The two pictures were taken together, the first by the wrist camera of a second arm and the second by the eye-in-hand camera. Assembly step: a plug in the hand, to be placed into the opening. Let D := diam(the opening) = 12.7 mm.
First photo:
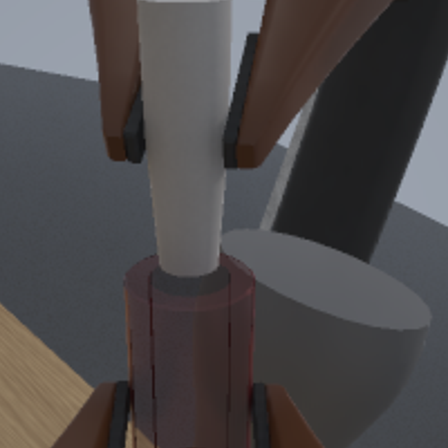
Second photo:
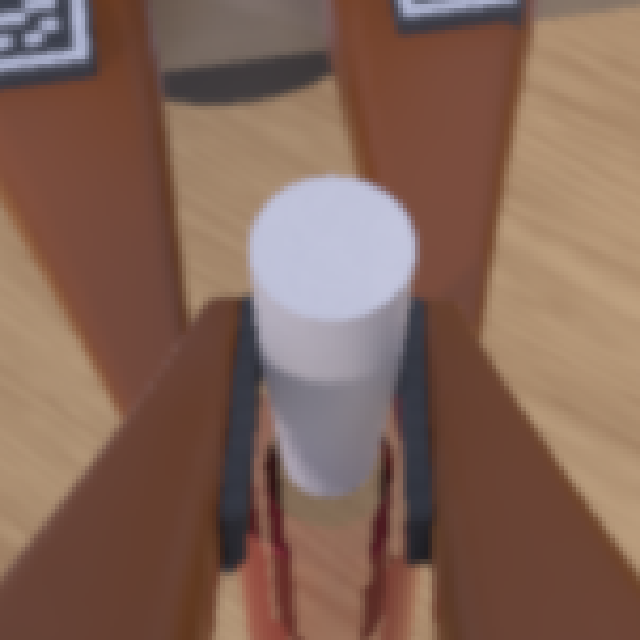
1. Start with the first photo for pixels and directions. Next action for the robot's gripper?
It's lined up and straight, so push it straight in.
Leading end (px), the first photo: [189, 264]
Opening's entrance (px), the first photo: [190, 276]
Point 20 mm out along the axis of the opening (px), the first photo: [188, 151]
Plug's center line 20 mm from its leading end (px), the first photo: [186, 135]
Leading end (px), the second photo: [329, 452]
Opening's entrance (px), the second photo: [328, 464]
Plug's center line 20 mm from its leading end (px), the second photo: [331, 358]
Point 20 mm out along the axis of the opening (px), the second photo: [327, 368]
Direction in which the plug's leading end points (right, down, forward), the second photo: [-0.04, 0.58, 0.82]
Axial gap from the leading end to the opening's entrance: 2.3 mm
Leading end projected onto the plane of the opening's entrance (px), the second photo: [329, 462]
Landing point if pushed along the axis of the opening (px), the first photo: [189, 277]
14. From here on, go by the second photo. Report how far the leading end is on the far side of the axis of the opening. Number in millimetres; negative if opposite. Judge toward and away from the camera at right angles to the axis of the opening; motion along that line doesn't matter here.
0.2
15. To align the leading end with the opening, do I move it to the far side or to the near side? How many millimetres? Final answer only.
0.2 mm to the near side
